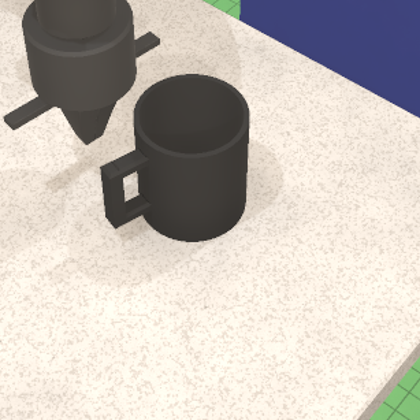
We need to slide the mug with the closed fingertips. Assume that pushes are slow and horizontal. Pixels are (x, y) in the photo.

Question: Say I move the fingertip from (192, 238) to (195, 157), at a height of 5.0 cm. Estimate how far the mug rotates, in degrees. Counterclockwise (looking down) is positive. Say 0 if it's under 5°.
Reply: 32
